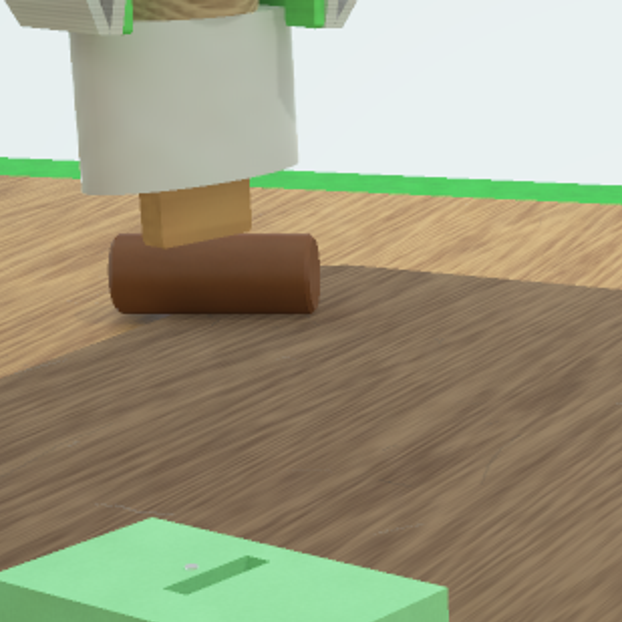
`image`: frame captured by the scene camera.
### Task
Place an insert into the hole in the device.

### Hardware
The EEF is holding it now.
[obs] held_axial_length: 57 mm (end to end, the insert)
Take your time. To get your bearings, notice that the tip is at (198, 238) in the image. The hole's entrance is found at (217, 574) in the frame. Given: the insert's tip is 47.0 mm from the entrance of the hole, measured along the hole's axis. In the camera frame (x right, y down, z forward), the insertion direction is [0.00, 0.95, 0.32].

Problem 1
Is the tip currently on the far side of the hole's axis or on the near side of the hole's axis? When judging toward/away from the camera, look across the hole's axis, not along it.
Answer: far side
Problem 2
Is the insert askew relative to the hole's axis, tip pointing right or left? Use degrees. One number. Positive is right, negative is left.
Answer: 0
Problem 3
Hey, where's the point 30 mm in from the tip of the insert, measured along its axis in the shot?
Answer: (184, 35)
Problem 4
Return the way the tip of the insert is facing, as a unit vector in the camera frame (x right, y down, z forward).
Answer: [0.00, 0.95, 0.32]
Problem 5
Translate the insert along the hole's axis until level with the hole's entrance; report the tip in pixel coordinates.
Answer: (218, 534)
